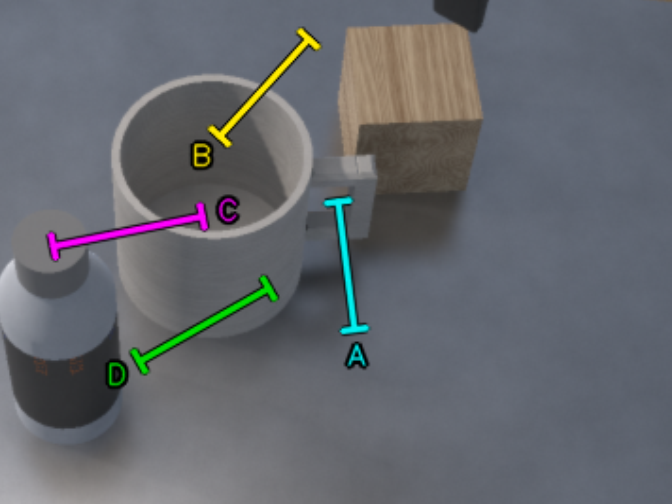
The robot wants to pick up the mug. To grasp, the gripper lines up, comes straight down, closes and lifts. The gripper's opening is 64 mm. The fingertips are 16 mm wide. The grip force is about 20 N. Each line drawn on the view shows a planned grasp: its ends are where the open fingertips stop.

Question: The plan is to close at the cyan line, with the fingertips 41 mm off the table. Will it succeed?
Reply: No
